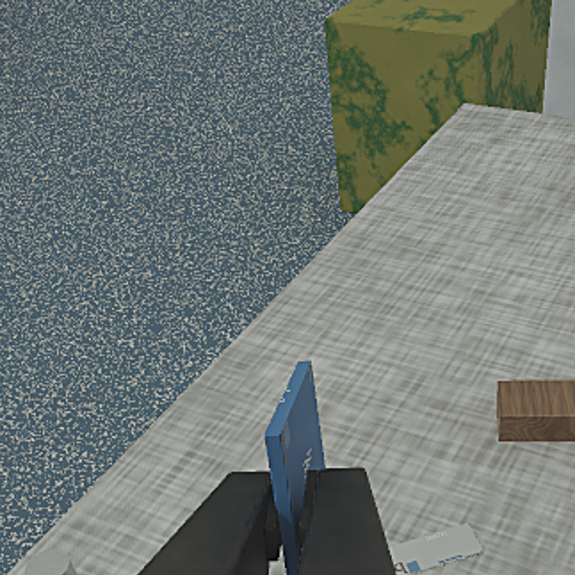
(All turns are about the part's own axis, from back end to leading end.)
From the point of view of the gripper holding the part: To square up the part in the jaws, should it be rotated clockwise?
Yes
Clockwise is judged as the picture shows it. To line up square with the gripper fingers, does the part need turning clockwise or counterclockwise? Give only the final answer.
Clockwise
